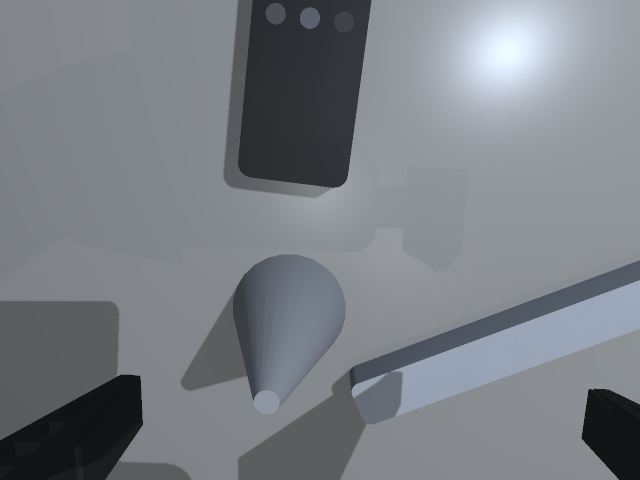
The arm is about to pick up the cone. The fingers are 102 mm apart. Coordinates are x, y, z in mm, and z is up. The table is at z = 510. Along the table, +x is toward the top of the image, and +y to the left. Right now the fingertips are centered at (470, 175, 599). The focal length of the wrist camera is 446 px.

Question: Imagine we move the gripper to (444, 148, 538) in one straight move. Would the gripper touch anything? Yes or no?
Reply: Yes

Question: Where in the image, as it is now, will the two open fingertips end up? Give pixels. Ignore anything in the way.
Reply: (284, 379) and (557, 387)

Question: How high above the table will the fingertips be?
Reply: 28 mm
